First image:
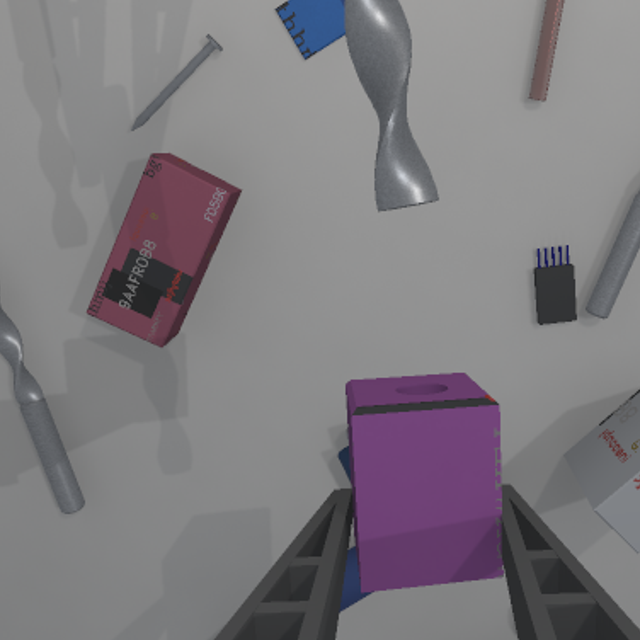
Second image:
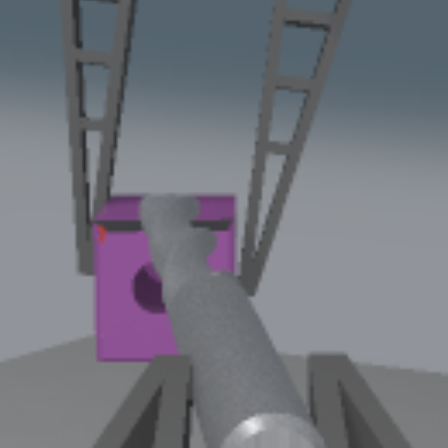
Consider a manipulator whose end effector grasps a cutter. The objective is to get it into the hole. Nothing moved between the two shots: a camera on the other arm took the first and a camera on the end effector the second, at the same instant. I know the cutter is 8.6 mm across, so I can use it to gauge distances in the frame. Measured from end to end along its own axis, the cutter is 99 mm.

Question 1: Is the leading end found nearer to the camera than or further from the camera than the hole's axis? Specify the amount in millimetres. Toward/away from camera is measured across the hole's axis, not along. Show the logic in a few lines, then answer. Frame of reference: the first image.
The first image: leading end at [408, 205], hole at [421, 389]
The second image: leading end at [168, 209], hole at [159, 287]
Let g be the gap along the axis, d the offset away from the first image's camera, and s the offset to the right in the first image
s ≈ -0.9 mm
In the first image it looks 25.2 mm out along the axis: 0.98 g + 0.22 d = 25.2
In the second image it looks -11.0 mm out along the axis: 0.22 g + 0.97 d + 0.15 s = -11.0
Solving: g = 29.7 mm, d = -17.9 mm
So: Nearer, 17.9 mm

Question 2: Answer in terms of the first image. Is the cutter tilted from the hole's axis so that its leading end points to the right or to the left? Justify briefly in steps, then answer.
Leading end at [408, 205]
20 mm back along its center line: [381, 55]
If it were straight, that would be at [402, 52]
The difference has a component of 20.4 px to the left
At about 7.51 px/mm, that's 20.4 / 7.51 = 2.7 mm
Its back end leans asin(2.7 / 20) = 8° that way, so its leading end points to the right
So: Right

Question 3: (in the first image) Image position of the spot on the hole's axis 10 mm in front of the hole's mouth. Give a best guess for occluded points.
[419, 330]

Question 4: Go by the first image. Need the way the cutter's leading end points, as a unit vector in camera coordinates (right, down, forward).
[0.17, 0.98, 0.13]

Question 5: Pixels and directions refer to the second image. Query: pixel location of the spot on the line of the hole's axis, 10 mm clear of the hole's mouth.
[155, 300]

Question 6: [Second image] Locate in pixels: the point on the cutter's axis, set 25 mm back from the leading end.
[184, 248]

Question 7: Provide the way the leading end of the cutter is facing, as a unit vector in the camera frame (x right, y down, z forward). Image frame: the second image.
[-0.15, -0.12, 0.98]

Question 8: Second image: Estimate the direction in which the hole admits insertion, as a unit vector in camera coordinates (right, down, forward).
[-0.02, -0.08, 1.00]

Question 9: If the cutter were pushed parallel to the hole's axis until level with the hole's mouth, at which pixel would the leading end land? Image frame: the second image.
[178, 180]

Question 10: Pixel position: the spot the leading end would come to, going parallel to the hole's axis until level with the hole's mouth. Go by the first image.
[417, 416]

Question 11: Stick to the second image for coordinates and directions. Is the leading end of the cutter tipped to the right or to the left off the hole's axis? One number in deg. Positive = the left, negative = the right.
8

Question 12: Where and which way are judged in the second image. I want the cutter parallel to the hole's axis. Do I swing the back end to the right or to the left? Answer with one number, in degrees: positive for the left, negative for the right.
8

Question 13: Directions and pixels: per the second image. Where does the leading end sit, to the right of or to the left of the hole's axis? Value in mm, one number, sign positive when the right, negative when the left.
3.1
